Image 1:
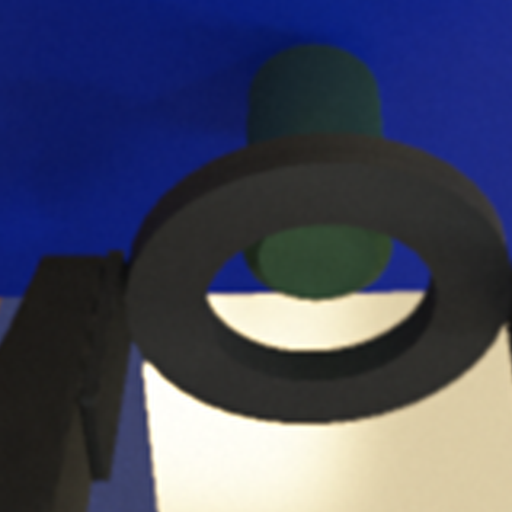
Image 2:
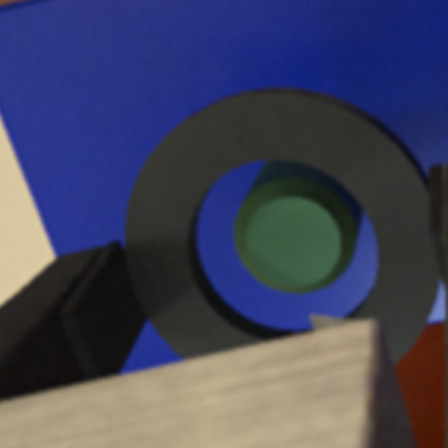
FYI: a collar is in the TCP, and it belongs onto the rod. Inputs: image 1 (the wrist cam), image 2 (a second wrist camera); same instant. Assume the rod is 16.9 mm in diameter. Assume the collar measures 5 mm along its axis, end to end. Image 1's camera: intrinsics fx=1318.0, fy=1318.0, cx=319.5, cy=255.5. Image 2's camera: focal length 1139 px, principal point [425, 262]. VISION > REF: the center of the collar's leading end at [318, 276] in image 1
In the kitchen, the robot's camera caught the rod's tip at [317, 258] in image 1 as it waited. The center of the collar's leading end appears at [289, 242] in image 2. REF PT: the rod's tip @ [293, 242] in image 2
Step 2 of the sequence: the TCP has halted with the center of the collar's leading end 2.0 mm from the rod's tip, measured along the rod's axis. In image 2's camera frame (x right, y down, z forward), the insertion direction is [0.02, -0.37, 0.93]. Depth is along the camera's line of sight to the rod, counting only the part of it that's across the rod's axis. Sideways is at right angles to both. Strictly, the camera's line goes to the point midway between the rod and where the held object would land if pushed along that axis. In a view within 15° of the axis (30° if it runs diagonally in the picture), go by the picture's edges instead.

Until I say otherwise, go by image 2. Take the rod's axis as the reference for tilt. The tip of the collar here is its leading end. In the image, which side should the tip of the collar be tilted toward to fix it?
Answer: Left
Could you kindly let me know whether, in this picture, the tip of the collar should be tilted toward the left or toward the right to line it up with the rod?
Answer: The tip should be tilted toward the left.
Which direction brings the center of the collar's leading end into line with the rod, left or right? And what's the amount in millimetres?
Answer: 0 mm
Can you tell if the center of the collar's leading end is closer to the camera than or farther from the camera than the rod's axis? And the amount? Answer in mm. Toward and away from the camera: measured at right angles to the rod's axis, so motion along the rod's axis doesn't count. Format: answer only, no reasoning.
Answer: 1 mm closer
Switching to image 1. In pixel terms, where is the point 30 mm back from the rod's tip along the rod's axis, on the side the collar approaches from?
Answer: [322, 471]
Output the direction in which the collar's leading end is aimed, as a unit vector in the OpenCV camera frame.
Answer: [-0.07, -0.71, 0.70]
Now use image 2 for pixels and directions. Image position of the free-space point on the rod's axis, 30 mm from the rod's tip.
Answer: [257, 339]
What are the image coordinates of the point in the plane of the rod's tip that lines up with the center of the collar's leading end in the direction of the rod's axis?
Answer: [291, 237]
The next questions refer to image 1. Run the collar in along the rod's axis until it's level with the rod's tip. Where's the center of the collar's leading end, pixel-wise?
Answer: [317, 263]
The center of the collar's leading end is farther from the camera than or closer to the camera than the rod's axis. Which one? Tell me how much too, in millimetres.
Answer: 1 mm farther
